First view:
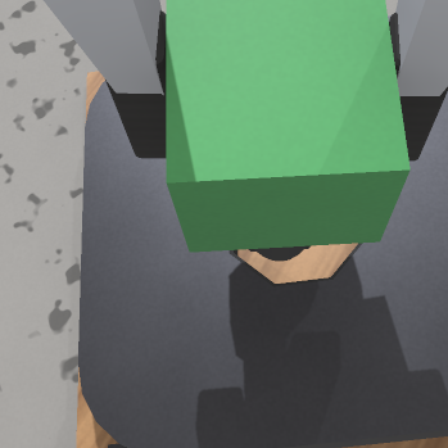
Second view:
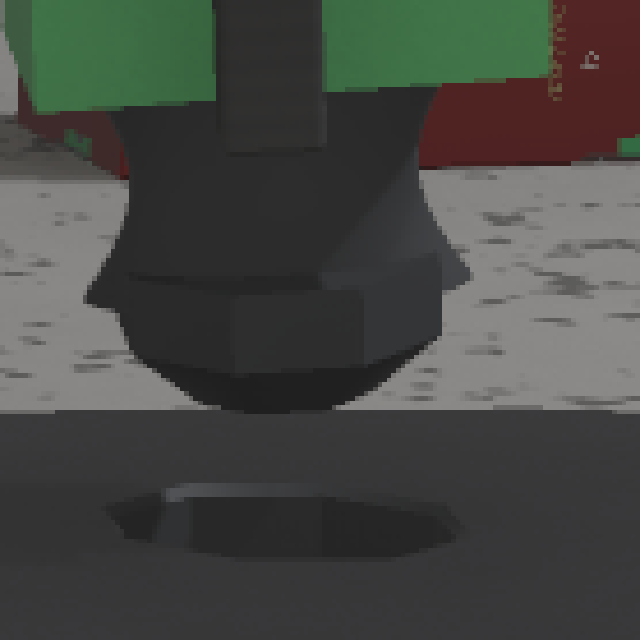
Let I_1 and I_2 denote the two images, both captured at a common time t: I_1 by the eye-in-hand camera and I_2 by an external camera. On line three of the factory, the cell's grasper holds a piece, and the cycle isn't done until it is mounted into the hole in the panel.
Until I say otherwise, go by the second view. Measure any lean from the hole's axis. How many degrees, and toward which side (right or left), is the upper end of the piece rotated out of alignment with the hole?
3° to the left
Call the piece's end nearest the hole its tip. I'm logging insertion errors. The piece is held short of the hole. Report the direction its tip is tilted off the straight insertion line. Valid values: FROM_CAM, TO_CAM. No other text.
FROM_CAM
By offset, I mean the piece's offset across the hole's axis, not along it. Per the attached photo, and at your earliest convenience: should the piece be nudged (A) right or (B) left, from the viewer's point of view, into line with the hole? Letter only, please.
A
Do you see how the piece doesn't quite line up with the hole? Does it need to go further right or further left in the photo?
It needs to go further right.
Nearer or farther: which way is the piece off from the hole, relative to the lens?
Farther
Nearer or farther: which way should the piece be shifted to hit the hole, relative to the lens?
Nearer
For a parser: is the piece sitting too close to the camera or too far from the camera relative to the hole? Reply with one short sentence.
It is too far from the camera.
